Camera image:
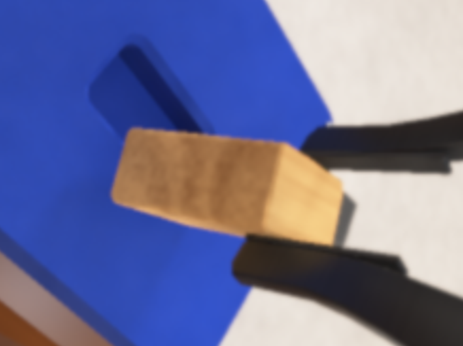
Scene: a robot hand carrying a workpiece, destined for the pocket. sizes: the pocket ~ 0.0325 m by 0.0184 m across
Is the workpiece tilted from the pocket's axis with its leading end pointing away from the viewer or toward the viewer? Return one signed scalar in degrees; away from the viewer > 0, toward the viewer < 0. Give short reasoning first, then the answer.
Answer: If it were straight, the workpiece would be seen about 39° from end-on
It's seen about 50° from end-on
Its back end leans 50 - 39 = 11° away from the viewer, so its leading end points toward the viewer
Answer: -11
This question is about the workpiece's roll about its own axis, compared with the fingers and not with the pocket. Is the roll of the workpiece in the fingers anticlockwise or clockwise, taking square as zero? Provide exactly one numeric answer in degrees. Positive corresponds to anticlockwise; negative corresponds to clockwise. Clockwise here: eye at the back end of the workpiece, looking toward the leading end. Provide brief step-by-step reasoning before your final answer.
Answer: Across its leading end, its midline runs from (154, 212) to (170, 148)
Square in the fingers, that would run from (145, 206) to (178, 155)
So it's rolled about 26° anticlockwise
Answer: 26
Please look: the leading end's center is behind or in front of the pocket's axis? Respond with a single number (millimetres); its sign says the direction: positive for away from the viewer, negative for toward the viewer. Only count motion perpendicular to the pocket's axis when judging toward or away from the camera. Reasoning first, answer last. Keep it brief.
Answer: Leading end at (162, 180), pocket at (157, 118)
Gap along the axis ≈ 4.0 mm
Pushed straight in, it lands at (151, 179)
Its miss has a component of 5.6 px toward the viewer
Scale that way ≈ 3.5 px/mm
Offset = 5.6 / 3.5 = 1.6 mm
Answer: -1.6
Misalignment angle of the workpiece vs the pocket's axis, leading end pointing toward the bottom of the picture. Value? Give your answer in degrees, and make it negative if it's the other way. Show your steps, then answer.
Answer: Leading end at (162, 180)
30 mm back along its center line: (281, 199)
If it were straight, that would be at (263, 186)
The difference has a component of 13.9 px toward the bottom of the picture
At about 5.27 px/mm, that's 13.9 / 5.27 = 2.6 mm
Its back end leans asin(2.6 / 30) = 5° that way, so its leading end points toward the top of the picture
Answer: -5
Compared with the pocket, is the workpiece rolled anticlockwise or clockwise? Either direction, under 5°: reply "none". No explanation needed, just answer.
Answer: Anticlockwise
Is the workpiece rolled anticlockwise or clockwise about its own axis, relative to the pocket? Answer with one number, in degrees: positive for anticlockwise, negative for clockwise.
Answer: 27
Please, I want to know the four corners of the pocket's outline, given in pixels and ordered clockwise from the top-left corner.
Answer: (137, 36), (214, 139), (175, 194), (87, 92)
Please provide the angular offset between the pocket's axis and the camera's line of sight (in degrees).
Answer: 38°
